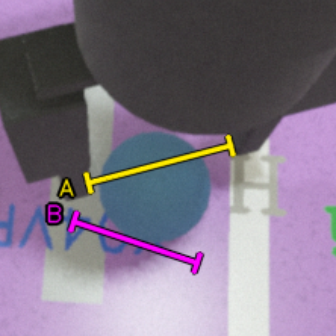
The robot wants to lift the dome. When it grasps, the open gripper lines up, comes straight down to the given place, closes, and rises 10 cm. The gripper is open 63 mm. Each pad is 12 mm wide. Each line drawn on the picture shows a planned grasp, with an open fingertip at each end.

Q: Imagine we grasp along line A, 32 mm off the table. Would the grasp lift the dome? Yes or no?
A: No
